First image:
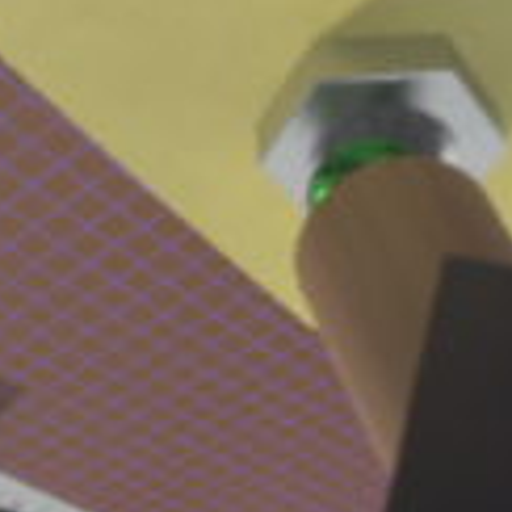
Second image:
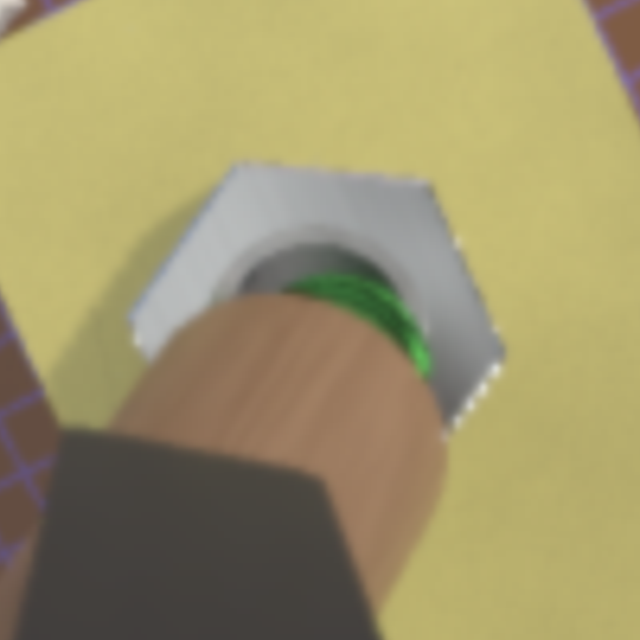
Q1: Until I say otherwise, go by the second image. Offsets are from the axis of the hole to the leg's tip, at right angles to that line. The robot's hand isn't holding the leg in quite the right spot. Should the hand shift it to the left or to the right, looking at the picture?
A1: It should shift it to the left.
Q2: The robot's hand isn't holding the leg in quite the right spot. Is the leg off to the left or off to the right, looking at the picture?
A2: It's off to the right.
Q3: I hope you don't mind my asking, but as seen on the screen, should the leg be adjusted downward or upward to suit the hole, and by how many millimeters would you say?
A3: Upward, 0.9 mm
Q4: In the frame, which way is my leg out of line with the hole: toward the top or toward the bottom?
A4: bottom
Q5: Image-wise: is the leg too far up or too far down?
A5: Too far down
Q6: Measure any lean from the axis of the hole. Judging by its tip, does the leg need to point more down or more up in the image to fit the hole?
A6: down
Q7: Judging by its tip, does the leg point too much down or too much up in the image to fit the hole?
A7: up
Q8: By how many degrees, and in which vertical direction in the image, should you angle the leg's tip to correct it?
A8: 19° down
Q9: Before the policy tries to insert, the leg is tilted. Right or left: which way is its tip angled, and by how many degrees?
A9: Right, 12 degrees
